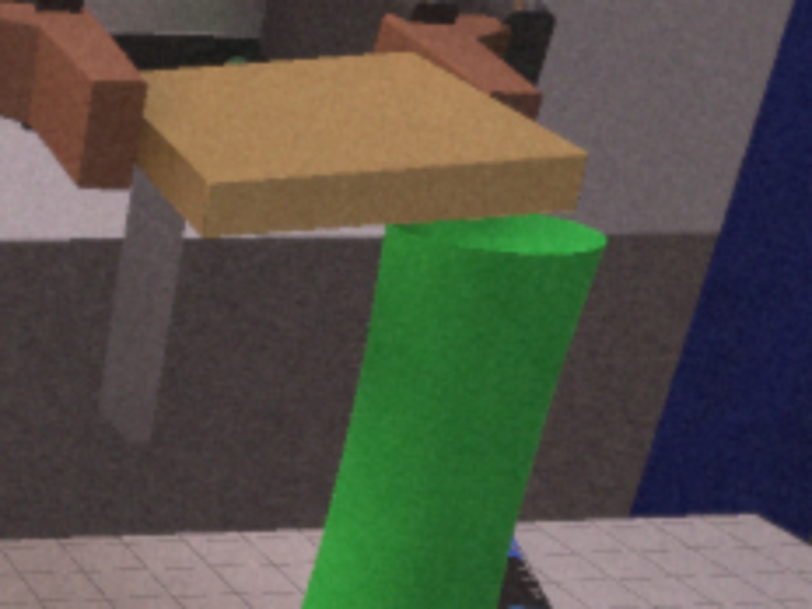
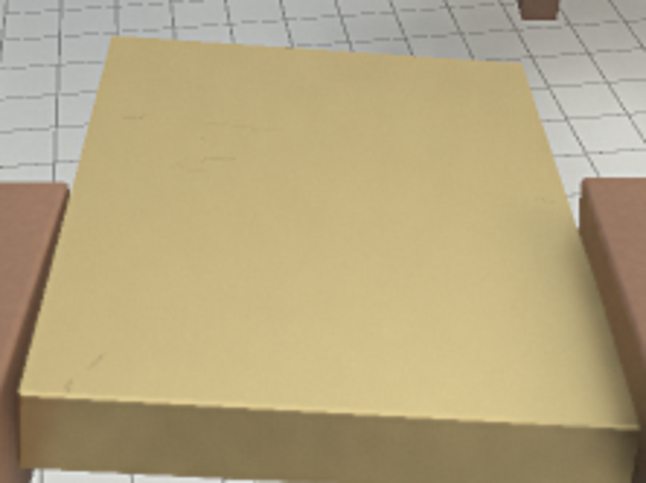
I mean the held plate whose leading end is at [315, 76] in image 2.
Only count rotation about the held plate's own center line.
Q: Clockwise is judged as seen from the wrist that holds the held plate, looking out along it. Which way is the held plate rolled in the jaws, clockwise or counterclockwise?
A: Clockwise
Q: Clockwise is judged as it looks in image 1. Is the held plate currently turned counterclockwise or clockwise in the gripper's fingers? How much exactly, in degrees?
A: 5° counterclockwise
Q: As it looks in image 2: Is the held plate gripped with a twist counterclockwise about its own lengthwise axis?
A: No
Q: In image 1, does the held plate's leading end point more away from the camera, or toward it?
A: Toward
